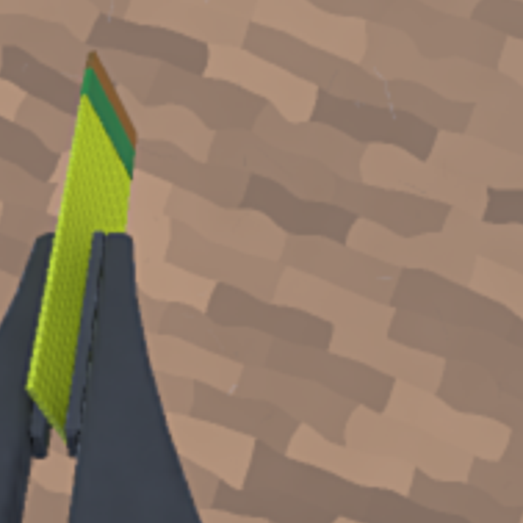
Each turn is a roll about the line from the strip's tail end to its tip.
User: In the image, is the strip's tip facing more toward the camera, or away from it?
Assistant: Away
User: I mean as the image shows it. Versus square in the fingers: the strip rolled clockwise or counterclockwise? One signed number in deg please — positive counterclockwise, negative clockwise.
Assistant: 19
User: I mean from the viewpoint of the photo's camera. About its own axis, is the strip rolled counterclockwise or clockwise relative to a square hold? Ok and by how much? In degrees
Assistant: Counterclockwise, 19°
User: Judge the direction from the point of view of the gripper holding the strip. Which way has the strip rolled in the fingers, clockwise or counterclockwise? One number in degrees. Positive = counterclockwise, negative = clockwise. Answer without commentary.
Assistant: 19
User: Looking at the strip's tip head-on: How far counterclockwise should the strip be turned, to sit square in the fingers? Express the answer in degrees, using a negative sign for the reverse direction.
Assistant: 19
